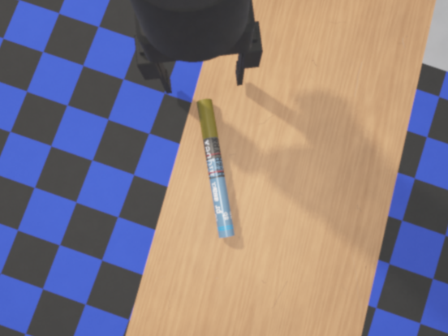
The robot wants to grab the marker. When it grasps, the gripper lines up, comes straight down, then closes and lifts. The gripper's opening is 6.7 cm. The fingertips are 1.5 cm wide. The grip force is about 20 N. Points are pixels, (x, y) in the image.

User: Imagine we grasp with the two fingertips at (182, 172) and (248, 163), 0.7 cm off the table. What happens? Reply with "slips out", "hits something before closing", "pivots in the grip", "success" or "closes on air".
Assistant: success
